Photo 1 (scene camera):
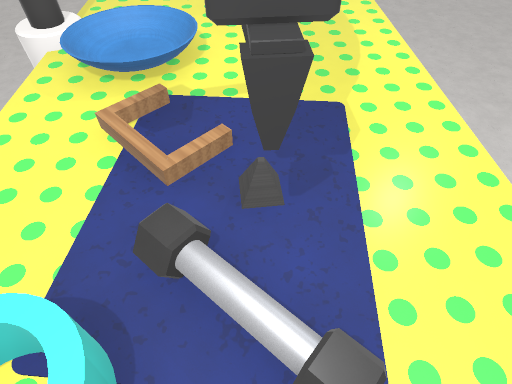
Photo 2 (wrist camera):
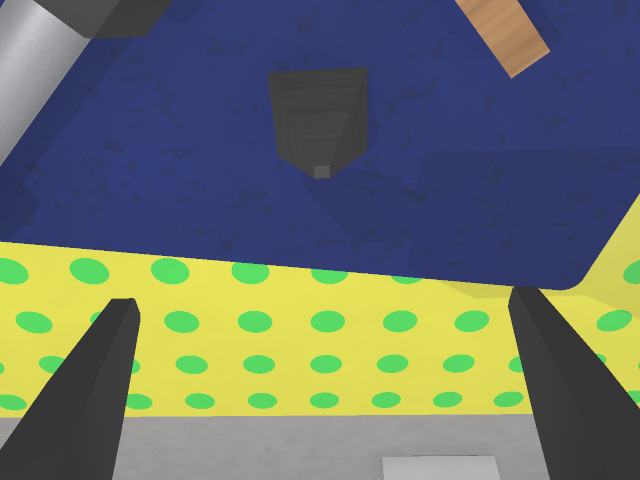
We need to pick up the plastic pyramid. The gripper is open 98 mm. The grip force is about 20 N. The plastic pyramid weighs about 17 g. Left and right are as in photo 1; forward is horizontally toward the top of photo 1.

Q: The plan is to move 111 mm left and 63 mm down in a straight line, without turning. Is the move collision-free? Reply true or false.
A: true
